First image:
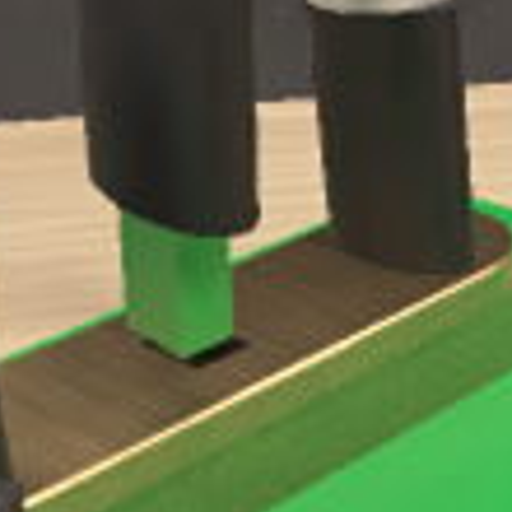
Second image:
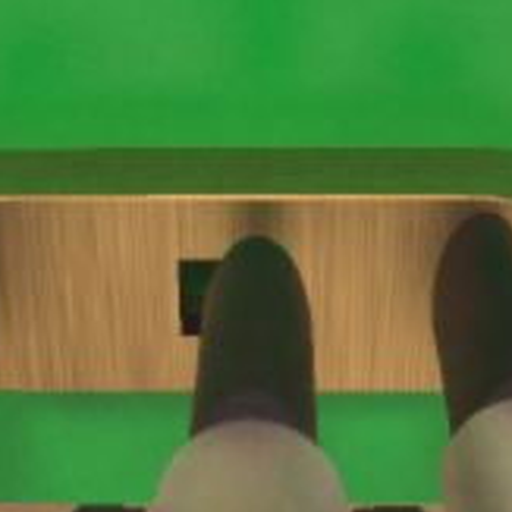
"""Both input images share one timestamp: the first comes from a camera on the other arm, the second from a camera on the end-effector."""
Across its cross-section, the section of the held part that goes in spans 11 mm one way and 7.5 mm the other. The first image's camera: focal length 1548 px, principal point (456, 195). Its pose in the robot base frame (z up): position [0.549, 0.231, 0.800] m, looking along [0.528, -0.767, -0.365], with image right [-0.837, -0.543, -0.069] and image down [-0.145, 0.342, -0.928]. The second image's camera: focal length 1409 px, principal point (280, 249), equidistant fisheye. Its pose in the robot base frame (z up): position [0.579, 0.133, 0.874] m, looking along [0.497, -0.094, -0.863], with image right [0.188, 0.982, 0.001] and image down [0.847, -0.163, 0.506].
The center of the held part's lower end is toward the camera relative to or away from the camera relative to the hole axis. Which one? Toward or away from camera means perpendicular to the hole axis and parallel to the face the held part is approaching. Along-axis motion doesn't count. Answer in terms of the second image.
Toward

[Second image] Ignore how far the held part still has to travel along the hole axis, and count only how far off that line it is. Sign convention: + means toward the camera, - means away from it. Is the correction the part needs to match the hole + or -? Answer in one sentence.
The correction is -.

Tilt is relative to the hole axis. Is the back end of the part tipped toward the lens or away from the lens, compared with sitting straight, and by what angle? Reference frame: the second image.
Toward the lens, 8°

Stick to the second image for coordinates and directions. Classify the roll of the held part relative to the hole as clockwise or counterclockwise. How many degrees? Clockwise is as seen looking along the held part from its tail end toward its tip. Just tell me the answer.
0 degrees
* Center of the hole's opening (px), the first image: (195, 343)
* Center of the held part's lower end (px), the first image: (179, 330)
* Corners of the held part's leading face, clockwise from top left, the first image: (128, 324), (176, 303), (230, 336), (182, 359)
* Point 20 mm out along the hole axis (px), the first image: (174, 197)
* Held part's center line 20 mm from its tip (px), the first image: (171, 180)
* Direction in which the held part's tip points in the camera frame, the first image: [-0.03, 0.89, 0.45]
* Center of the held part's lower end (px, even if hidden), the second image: (259, 279)
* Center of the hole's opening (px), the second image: (210, 297)
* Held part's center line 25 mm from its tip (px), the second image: (256, 367)
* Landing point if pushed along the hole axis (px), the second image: (259, 253)
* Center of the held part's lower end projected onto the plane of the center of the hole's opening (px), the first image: (186, 379)

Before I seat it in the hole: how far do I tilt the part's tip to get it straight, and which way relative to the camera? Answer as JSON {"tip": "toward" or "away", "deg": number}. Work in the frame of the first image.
{"tip": "toward", "deg": 7}
